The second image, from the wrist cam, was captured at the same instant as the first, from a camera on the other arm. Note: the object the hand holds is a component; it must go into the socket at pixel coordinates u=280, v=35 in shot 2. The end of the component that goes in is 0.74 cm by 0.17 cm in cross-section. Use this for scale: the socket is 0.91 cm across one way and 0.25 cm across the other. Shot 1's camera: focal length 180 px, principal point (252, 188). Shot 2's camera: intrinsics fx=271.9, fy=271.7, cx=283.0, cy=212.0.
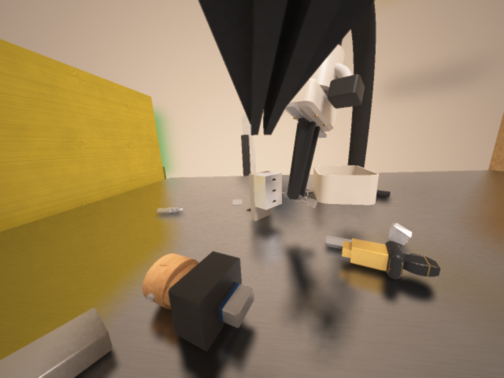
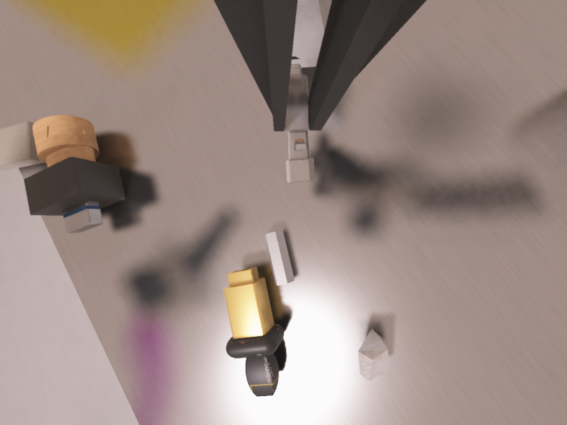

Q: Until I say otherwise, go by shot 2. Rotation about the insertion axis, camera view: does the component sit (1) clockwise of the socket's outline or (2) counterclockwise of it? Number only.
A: 1

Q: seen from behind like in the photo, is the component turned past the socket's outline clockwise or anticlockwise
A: clockwise

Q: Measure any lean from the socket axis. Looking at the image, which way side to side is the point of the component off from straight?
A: Left

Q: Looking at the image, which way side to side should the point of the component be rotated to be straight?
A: Right

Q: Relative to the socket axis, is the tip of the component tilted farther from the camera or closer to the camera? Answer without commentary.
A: closer

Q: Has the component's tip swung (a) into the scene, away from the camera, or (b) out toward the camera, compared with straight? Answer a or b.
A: b

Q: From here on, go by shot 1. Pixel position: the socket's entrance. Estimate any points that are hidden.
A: (274, 190)

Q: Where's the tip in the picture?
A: (282, 192)

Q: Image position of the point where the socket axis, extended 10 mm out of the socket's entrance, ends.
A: (279, 191)

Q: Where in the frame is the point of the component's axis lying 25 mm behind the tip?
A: (296, 197)

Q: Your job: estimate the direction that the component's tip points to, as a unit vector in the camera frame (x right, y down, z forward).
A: [-0.75, -0.29, 0.59]

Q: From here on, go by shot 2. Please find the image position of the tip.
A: (293, 64)

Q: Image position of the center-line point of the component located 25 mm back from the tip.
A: (296, 120)

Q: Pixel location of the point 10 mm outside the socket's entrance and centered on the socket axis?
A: (279, 57)

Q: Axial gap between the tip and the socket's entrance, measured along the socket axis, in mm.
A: 12.1 mm

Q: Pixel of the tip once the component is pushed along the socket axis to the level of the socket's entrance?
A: (295, 38)

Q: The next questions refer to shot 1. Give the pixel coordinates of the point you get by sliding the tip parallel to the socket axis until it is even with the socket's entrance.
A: (276, 191)

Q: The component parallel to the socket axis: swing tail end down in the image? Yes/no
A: no

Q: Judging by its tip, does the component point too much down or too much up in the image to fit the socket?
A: up
